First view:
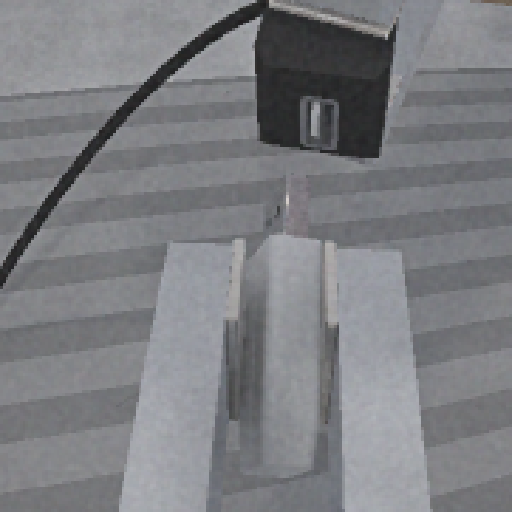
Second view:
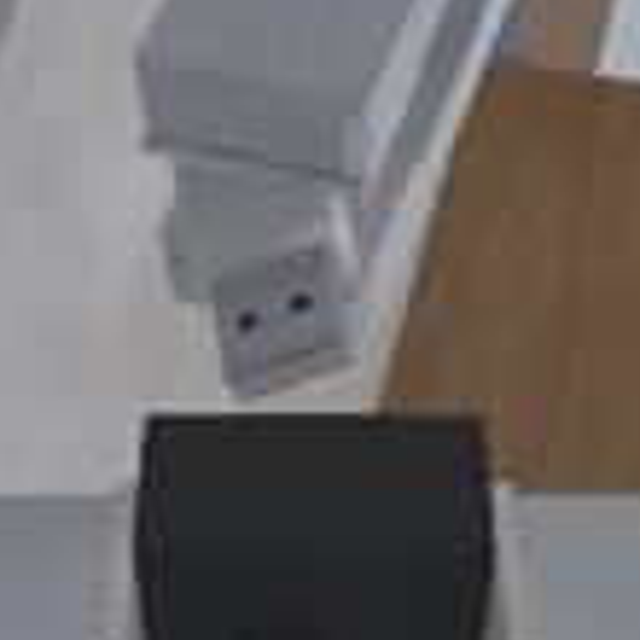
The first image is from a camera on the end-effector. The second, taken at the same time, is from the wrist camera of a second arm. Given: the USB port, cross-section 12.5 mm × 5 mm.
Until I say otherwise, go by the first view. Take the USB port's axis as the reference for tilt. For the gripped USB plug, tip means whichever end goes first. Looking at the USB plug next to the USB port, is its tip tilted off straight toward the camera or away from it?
Its tip is tilted off toward the camera.
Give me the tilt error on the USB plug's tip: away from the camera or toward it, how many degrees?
Toward the camera, 8°
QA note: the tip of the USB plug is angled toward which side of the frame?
Left
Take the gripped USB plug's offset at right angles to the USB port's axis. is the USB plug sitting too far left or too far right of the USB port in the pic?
too far left
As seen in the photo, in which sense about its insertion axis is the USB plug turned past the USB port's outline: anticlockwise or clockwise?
clockwise
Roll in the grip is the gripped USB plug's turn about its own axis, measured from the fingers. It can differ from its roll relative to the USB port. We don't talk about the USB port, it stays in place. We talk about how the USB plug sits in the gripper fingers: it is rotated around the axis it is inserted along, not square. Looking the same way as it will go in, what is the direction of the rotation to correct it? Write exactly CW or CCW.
CCW
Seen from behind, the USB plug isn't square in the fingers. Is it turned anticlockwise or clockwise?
clockwise
